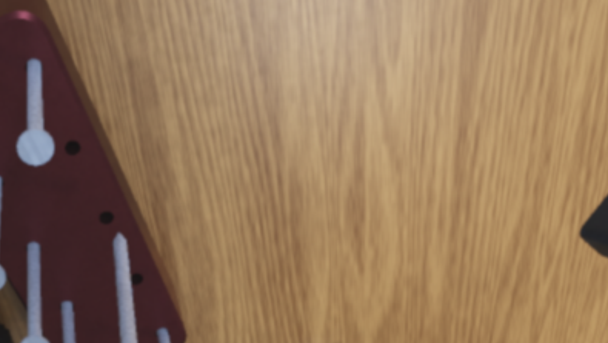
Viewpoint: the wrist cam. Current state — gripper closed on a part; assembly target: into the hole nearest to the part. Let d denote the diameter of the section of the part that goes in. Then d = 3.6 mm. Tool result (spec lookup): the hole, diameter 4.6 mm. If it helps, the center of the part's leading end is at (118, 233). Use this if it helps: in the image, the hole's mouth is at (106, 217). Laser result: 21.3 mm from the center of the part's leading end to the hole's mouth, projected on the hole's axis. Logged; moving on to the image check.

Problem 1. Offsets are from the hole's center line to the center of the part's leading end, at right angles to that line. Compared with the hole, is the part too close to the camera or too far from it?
Too close

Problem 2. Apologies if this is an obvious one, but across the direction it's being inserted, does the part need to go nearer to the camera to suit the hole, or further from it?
further

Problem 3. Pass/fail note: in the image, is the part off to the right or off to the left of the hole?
Off to the right

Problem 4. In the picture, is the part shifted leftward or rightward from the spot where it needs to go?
It's shifted rightward.

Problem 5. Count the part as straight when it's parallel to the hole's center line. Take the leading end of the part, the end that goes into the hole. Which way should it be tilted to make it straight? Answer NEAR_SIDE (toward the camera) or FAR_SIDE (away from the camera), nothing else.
NEAR_SIDE

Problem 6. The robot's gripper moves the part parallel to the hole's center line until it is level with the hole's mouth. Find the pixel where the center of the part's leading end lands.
(112, 198)

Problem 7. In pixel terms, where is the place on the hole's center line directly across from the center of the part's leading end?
(112, 254)
